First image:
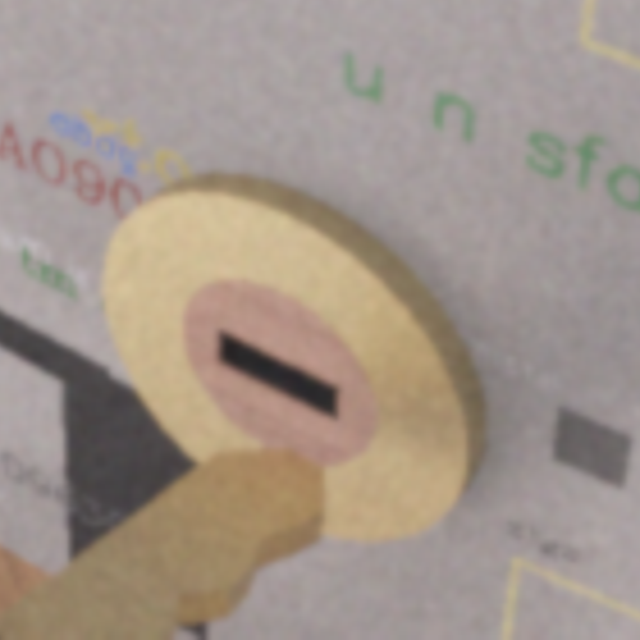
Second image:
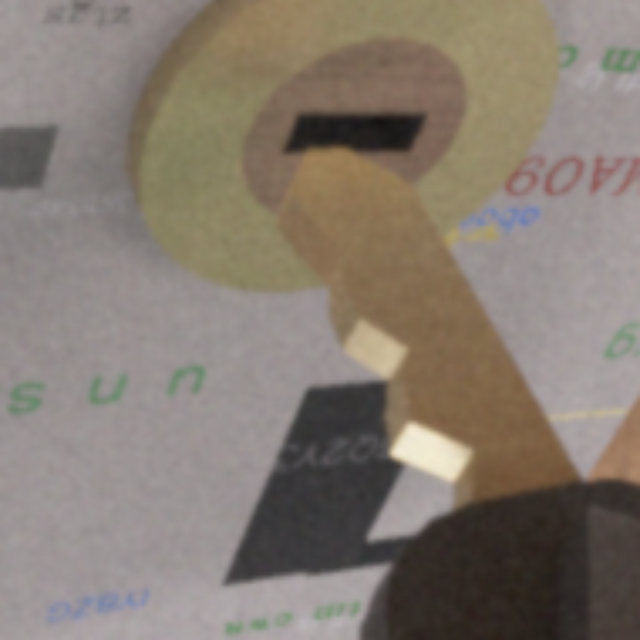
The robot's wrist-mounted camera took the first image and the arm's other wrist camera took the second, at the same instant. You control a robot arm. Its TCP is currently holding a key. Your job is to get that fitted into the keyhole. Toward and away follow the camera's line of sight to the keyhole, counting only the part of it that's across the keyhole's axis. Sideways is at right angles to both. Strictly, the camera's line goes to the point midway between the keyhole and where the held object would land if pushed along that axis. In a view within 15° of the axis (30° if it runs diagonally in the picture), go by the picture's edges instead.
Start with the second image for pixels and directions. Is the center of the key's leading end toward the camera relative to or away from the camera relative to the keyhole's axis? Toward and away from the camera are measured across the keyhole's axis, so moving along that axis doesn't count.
Toward

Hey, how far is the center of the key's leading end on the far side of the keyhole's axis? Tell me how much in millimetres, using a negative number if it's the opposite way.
-4.6

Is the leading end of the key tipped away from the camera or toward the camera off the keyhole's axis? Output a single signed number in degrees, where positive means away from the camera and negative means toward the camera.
-7
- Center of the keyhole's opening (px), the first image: (277, 374)
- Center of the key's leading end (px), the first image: (304, 472)
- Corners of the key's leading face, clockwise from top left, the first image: (289, 448), (323, 466), (319, 497), (286, 478)
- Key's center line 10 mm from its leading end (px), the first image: (198, 558)
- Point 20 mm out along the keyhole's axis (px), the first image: (77, 570)
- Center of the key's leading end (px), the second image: (317, 165)
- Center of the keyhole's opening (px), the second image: (355, 132)
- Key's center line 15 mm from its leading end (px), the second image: (435, 375)
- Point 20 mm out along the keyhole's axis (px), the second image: (501, 379)
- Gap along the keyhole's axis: 4.7 mm
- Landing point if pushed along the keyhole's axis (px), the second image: (287, 111)
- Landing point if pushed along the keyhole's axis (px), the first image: (347, 427)

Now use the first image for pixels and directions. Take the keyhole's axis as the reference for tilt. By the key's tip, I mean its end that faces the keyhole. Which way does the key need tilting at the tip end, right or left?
Left

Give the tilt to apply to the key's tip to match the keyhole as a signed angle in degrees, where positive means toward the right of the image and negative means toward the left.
-6°
